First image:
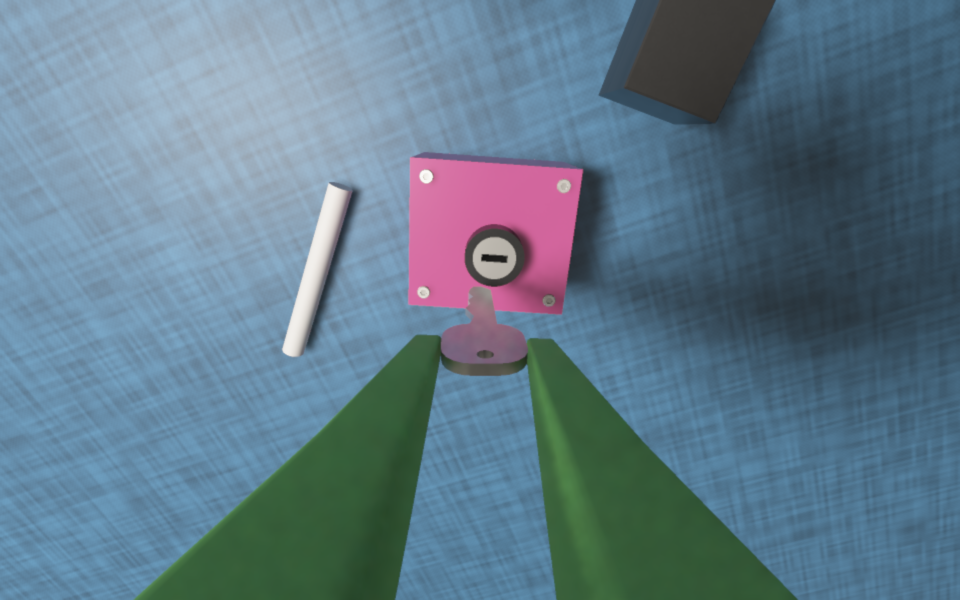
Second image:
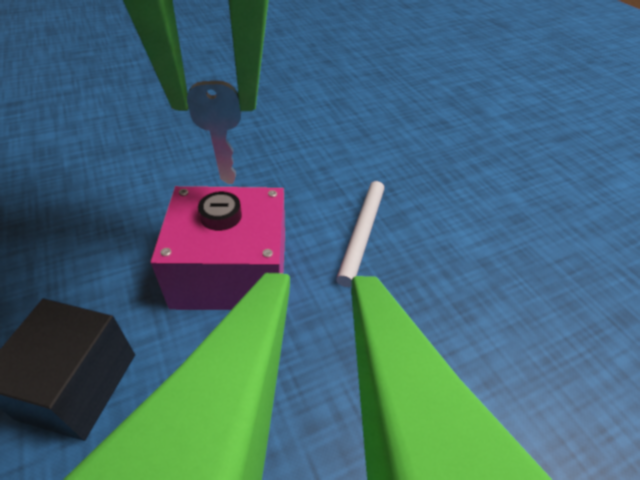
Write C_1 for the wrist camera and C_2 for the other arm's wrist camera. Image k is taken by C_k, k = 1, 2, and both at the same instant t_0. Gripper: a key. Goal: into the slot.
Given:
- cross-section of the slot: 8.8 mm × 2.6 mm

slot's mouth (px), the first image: (494, 258)
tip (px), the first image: (477, 289)
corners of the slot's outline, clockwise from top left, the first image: (481, 253), (507, 255), (507, 263), (480, 261)
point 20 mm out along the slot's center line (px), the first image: (495, 277)
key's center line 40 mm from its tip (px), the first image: (483, 348)
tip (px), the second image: (230, 182)
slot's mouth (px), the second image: (219, 205)
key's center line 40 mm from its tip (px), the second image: (214, 105)
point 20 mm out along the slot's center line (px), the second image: (213, 171)
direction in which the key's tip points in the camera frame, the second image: [0.02, 0.69, 0.72]
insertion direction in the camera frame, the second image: [-0.03, 0.68, 0.74]
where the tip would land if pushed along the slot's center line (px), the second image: (232, 192)
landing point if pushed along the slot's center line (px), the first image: (477, 283)
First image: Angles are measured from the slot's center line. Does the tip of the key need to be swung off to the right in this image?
Yes.
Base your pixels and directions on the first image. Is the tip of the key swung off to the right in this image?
No.
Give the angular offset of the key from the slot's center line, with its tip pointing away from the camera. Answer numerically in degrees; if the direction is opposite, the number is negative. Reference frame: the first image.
-1
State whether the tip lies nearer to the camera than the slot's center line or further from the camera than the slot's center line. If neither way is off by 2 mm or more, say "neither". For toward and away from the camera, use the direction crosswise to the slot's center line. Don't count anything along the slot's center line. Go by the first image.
further
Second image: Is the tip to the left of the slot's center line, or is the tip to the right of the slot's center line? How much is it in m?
right, 0.007 m
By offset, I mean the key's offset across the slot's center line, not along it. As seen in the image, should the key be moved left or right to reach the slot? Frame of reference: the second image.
Left
